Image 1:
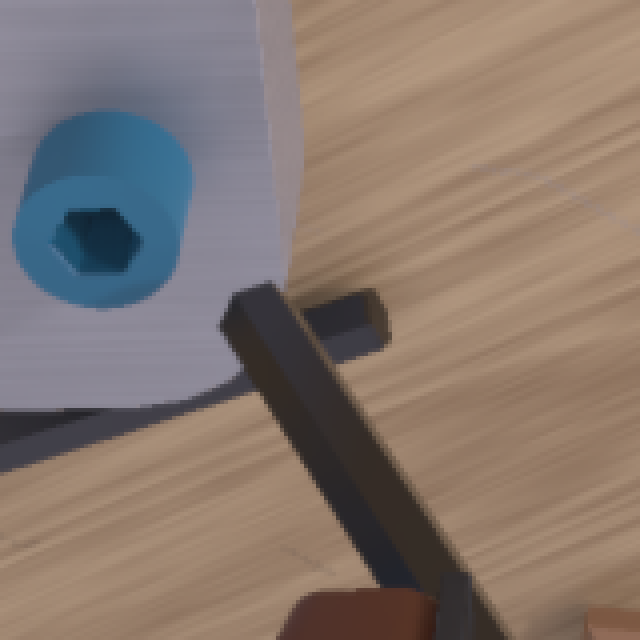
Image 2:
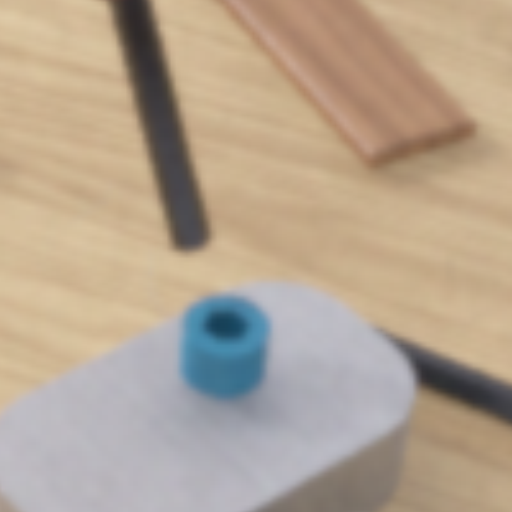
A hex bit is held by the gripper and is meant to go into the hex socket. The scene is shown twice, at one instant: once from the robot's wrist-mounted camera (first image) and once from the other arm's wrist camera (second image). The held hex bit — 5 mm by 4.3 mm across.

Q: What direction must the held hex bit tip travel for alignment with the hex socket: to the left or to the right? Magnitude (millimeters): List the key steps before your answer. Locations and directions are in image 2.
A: Tip at [193, 246], hex socket at [226, 324]
Gap along the axis ≈ 3.4 mm
Pushed straight in, it lands at [192, 268]
Its miss has a component of 38.2 px to the left
Scale that way ≈ 8.49 px/mm
Offset = 38.2 / 8.49 = 4.5 mm
Answer: 4.5 mm right
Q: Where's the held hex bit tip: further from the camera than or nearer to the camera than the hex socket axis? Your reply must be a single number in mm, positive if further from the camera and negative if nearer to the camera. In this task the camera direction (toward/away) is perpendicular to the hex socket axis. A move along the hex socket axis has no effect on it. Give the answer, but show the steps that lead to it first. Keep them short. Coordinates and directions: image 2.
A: Image 2: tip at [193, 246], hex socket at [226, 324]
Image 1: tip at [253, 311], hex socket at [96, 243]
Let g be the gap along the axis, d the offset away from image 2's camera, and s the offset to the right in image 2
s ≈ -4.5 mm
In image 2 it looks 8.8 mm out along the axis: 0.74 g + 0.68 d + 0.01 s = 8.8
In image 1 it looks 10.4 mm across the axis (right is positive): 0.91 d - 0.42 s = 10.4
Solving: g = 3.4 mm, d = 9.4 mm
Answer: 9.4
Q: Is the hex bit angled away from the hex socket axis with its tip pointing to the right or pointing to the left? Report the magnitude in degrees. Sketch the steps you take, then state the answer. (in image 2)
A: Tip at [193, 246]
20 mm back along its center line: [151, 84]
If it were straight, that would be at [202, 108]
The difference has a component of 54.0 px to the left
At about 8.86 px/mm, that's 54.0 / 8.86 = 6.1 mm
Its rear end leans asin(6.1 / 20) = 18° that way, so its tip points to the right
Answer: 18° right
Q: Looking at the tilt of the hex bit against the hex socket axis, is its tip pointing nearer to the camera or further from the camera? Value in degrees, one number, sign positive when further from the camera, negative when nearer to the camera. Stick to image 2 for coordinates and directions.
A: -21
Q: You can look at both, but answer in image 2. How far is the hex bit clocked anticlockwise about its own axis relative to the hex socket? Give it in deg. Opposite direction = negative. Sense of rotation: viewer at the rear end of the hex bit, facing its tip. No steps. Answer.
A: 0
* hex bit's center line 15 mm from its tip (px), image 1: [346, 455]
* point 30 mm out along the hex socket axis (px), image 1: [10, 586]
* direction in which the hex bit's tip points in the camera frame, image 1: [-0.46, -0.41, 0.79]
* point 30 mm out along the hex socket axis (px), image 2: [243, 116]
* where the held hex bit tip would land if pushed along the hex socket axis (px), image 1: [259, 277]
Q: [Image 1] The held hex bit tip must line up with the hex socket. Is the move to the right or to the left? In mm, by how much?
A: 10.4 mm left
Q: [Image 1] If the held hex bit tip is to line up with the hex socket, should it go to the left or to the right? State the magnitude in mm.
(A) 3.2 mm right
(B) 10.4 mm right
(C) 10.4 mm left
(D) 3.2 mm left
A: C
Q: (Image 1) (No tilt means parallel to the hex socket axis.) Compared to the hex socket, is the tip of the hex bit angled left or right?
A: Left.
